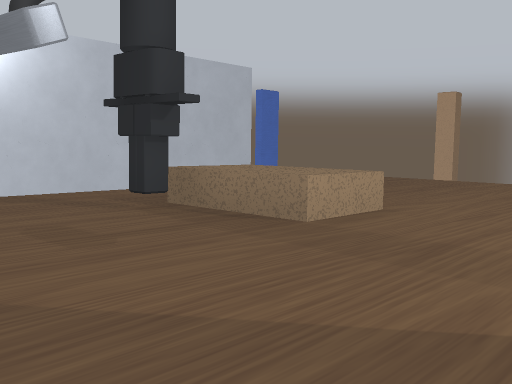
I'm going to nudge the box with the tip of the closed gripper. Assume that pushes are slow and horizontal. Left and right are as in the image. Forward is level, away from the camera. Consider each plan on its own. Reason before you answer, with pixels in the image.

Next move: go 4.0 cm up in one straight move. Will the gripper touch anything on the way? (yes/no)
Path of the gripper's tip: (148, 192) to (148, 143)
Height above the table: 1.3 cm to 5.3 cm
Nothing is in the way.
Answer: no

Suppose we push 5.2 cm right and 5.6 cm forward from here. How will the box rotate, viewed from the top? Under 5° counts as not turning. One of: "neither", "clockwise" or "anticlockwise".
Center of mass: (272, 187)
Path: (148, 192) to (217, 187)
Looking along the push, its line passes 5.5 cm left of the center of mass.
Pushing on the left turns it clockwise.
Answer: clockwise

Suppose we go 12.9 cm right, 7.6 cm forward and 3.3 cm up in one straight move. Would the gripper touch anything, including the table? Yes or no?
Path of the gripper's tip: (148, 192) to (299, 153)
Height above the table: 1.3 cm to 4.6 cm
After 2.8 cm, a finger hits the box at (198, 168).
Answer: Yes

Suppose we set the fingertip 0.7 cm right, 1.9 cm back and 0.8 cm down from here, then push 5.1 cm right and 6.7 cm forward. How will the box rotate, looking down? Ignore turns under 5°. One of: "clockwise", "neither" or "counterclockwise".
Center of mass: (272, 187)
Path: (152, 205) to (223, 197)
Looking along the push, its line passes 4.6 cm left of the center of mass.
Pushing on the left turns it clockwise.
Answer: clockwise

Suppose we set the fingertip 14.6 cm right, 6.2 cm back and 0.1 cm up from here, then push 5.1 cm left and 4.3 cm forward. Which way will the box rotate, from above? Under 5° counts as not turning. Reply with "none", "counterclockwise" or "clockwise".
Center of mass: (272, 187)
Path: (340, 202) to (265, 195)
Looking along the push, its line passes 4.2 cm left of the center of mass.
Pushing on the left turns it clockwise.
Answer: clockwise

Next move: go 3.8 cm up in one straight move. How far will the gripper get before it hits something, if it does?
Path of the gripper's tip: (148, 192) to (148, 146)
Height above the table: 1.3 cm to 5.1 cm
Nothing is in the way.
Answer: All the way
